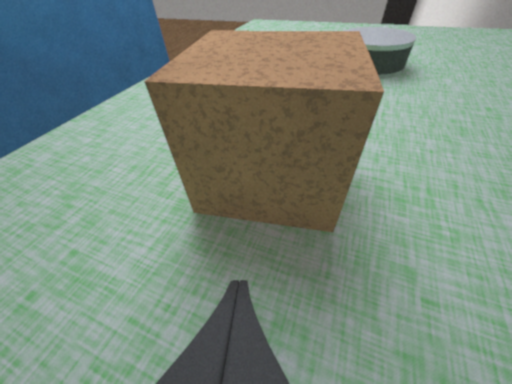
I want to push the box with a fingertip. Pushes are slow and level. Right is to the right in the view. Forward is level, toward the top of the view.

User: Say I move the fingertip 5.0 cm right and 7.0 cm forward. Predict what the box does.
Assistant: It slides, and turns counterclockwise by about 35° (seen from above).
